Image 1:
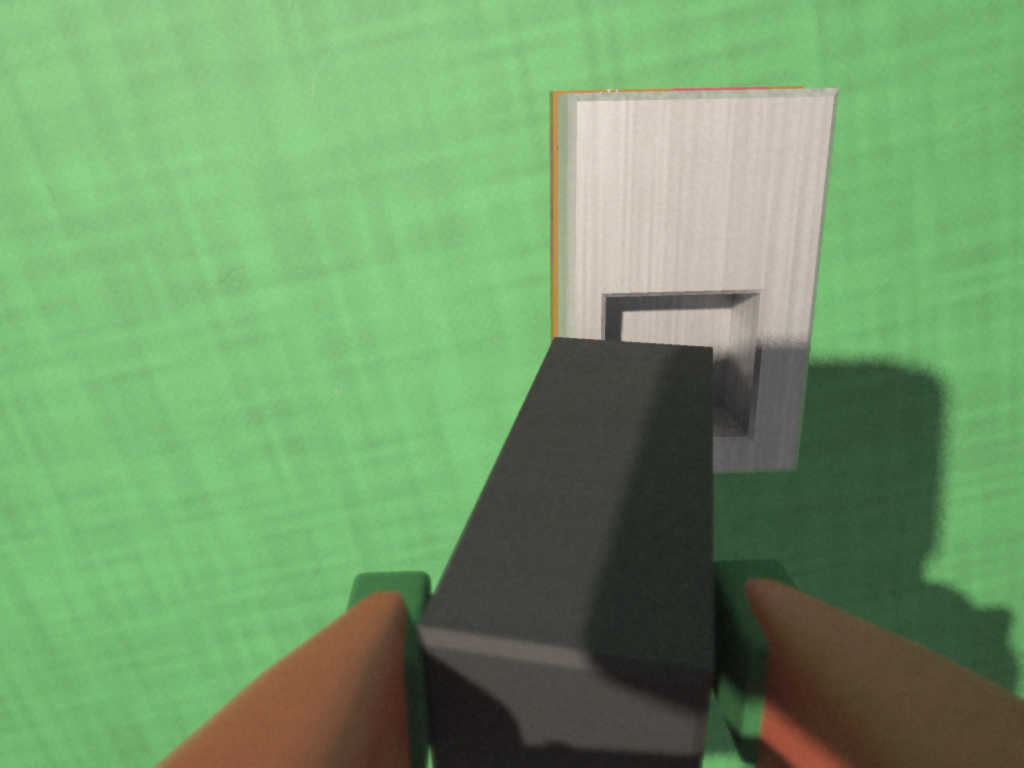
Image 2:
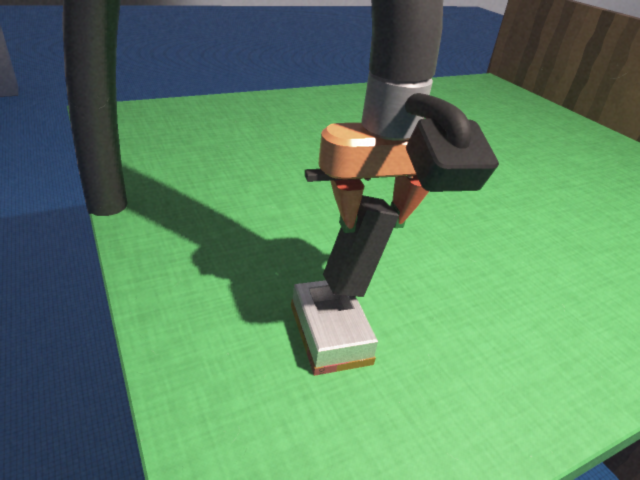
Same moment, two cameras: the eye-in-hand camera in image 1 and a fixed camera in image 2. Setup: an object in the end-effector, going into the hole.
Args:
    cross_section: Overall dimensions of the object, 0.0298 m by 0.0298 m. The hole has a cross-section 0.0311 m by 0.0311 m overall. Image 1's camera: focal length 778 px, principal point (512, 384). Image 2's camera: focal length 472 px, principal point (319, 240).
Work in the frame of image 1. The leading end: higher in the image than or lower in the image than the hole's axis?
lower
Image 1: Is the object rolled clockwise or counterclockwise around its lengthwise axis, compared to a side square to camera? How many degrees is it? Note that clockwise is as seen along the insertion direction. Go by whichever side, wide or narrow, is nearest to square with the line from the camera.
8° counterclockwise
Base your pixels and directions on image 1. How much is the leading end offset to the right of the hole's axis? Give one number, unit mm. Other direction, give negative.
-11.5
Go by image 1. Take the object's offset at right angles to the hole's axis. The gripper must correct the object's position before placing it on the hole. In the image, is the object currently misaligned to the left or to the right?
To the left
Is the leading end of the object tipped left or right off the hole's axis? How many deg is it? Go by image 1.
15° right
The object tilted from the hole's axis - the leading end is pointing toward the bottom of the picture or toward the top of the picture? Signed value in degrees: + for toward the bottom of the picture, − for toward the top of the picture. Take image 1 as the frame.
-7
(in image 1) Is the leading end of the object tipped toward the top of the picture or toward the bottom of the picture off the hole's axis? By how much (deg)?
7° up
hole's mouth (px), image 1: (680, 370)
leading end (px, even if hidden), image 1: (629, 408)
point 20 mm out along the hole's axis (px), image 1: (707, 404)
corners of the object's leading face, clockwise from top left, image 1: (561, 340), (705, 349), (694, 474), (561, 460)
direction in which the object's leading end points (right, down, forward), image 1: [0.22, -0.43, 0.88]
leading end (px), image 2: (342, 286)
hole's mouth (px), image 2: (331, 297)
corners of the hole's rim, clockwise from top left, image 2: (309, 288), (342, 283), (353, 308), (318, 313)
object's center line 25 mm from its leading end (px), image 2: (352, 262)
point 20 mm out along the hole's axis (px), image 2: (333, 280)
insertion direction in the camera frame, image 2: [-0.09, 0.80, 0.60]
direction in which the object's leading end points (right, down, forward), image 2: [-0.31, 0.86, 0.41]
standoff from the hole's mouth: 6.6 mm
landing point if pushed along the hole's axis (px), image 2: (341, 292)
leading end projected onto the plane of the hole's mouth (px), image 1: (623, 397)
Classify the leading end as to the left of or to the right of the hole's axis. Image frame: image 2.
right
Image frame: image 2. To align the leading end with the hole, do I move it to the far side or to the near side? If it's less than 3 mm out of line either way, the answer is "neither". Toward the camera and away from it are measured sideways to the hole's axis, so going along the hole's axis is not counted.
near side
